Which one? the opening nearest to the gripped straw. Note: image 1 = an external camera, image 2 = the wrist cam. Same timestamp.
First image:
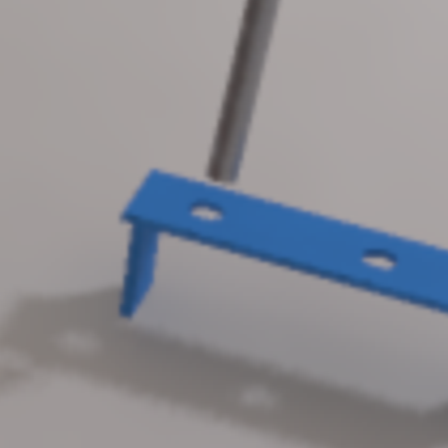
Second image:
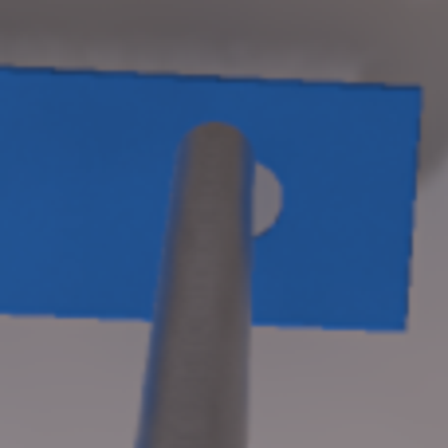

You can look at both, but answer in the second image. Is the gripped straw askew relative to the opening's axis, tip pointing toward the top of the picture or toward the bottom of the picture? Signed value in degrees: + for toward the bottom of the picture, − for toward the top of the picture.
-10
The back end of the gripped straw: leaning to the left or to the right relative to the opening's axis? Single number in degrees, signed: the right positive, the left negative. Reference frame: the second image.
-3
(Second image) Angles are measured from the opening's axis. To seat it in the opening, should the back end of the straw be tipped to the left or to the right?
right
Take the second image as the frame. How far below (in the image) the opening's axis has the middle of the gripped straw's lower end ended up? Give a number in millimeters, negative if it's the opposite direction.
-5.6
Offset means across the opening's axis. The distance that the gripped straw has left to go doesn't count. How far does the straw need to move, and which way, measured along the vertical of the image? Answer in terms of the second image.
5.6 mm toward the bottom
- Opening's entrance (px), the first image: (206, 209)
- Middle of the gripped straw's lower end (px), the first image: (221, 177)
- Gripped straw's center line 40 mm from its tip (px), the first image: (259, 17)
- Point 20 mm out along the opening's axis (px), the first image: (218, 136)
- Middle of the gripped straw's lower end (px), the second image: (214, 160)
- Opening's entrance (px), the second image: (241, 201)
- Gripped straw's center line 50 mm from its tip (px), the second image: (197, 369)
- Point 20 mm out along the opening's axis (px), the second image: (250, 233)
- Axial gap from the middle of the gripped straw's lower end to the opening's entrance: 12.6 mm
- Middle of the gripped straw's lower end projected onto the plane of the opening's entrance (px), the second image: (211, 144)
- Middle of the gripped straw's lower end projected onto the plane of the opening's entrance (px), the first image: (214, 223)
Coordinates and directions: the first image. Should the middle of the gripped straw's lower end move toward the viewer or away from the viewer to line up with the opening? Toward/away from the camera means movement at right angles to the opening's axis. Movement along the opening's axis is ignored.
Away
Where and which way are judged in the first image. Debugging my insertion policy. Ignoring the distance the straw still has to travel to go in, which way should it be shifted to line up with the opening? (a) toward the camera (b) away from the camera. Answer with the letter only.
b
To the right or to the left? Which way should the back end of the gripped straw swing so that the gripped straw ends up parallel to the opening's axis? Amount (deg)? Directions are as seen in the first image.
Left, 4 deg
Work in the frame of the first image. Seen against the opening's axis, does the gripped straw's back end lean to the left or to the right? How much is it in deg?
Right, 4 deg
